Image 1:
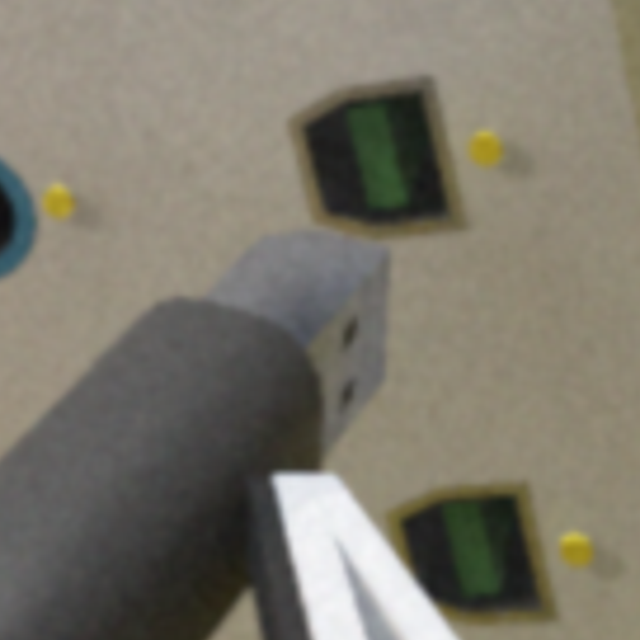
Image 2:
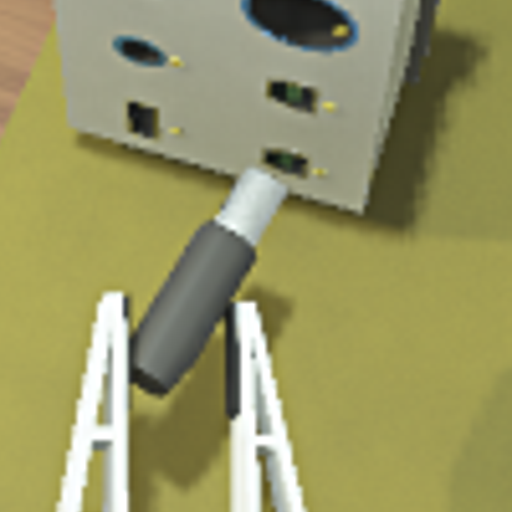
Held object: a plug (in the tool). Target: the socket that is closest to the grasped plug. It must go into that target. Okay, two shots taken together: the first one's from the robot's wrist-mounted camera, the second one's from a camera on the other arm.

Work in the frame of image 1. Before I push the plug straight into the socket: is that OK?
No. Swing the plug's rear end 10° right and 6° to the near side, pivoting on its tip. Twist it 16° counterclockwise, as seen from its rear end. Shift the plug 0.6 mm to the near side. Then push it straight in.
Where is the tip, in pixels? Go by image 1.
(324, 296)
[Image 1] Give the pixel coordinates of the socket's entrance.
(374, 162)
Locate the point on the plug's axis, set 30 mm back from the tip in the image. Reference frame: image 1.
(55, 609)
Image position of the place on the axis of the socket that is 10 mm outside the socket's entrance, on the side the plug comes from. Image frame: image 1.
(342, 235)
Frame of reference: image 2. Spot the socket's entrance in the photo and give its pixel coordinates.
(291, 95)
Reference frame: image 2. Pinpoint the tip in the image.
(263, 182)
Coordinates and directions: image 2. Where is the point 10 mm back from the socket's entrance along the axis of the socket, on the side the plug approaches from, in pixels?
(274, 147)
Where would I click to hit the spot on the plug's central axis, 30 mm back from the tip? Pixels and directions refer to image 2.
(170, 336)
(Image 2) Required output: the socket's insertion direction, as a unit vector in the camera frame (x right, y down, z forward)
[0.29, -0.82, 0.49]
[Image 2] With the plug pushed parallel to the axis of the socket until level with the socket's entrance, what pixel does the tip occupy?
(291, 97)
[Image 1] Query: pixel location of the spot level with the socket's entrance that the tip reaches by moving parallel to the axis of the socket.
(377, 174)
